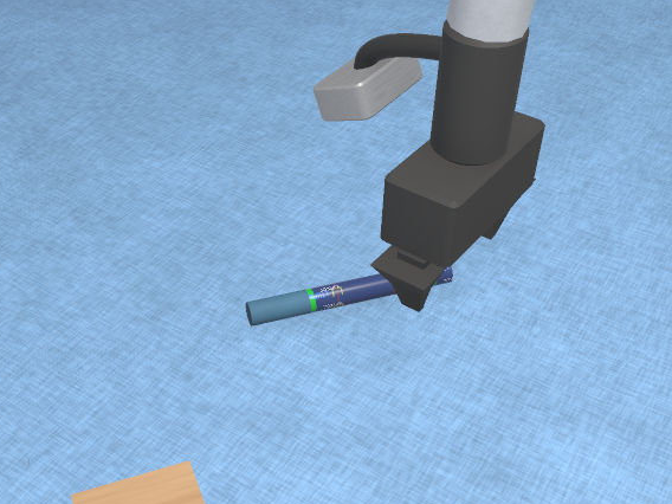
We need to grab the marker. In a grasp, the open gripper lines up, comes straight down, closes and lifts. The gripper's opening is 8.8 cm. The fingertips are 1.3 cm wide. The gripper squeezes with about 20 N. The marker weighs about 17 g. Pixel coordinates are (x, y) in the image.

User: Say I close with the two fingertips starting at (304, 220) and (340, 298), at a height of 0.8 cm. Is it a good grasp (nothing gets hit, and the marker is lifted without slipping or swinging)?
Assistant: No.
